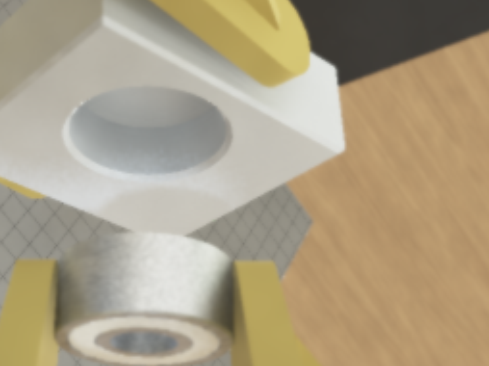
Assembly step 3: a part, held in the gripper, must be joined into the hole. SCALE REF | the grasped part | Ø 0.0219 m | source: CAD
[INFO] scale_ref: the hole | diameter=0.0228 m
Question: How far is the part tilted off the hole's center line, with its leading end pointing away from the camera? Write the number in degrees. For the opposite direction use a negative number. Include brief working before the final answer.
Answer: If it were straight, the part would be seen about 64° from end-on
It's seen about 68° from end-on
Its tail end leans 68 - 64 = 4° away from the camera, so its leading end points towards the camera
Answer: -4

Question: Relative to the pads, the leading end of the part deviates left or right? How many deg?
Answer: Right, 1°

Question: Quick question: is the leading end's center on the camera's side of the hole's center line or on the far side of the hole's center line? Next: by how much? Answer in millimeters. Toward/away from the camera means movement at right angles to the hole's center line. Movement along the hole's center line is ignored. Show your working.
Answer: Leading end at (145, 268), hole at (147, 137)
Gap along the axis ≈ 23.5 mm
Pushed straight in, it lands at (148, 115)
Its miss has a component of 22.1 px towards the camera
Scale that way ≈ 4.05 px/mm
Offset = 22.1 / 4.05 = 5.5 mm
Answer: Camera's side, 5.5 mm

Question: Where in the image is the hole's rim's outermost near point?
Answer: (148, 89)

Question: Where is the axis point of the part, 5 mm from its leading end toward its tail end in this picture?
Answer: (144, 306)

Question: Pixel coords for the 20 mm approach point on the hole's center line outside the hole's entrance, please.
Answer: (145, 262)

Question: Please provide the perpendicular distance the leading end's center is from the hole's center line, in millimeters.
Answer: 5.4 mm
